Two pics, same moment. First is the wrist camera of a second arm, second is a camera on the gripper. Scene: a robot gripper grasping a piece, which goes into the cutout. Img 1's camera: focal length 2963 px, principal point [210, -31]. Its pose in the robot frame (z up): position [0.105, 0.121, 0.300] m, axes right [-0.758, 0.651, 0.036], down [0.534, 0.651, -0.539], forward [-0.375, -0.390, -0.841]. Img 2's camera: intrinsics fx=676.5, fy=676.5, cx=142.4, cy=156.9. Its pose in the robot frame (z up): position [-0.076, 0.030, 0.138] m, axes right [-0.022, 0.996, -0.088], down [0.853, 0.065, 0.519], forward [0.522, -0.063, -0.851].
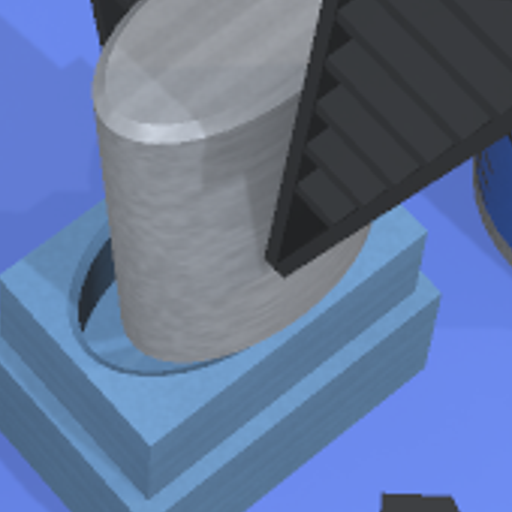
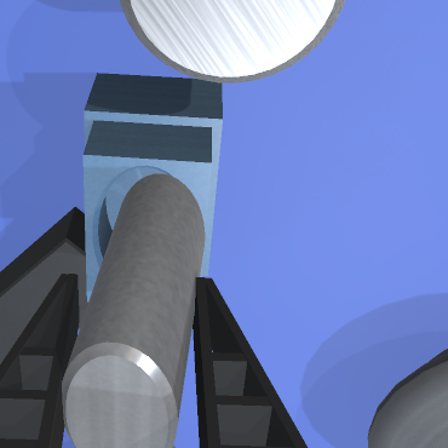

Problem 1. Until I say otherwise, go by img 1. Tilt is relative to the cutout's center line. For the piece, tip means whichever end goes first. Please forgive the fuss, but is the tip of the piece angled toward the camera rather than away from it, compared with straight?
Yes
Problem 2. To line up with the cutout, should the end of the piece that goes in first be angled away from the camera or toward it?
away
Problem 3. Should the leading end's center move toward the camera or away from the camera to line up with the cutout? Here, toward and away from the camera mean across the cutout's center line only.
Away
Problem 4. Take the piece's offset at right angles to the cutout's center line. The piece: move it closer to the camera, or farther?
Farther
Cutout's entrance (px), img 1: [214, 253]
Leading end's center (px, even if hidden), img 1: [249, 261]
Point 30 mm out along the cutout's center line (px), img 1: [226, 105]
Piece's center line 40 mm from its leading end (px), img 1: [237, 39]
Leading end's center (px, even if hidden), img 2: [161, 234]
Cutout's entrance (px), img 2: [144, 238]
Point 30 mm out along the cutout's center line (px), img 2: [128, 353]
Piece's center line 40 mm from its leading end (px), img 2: [120, 405]
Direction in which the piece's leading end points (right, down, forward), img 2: [0.17, -0.53, 0.83]
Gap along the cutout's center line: 1 mm
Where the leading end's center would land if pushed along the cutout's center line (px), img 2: [161, 231]
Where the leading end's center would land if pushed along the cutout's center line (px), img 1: [249, 265]
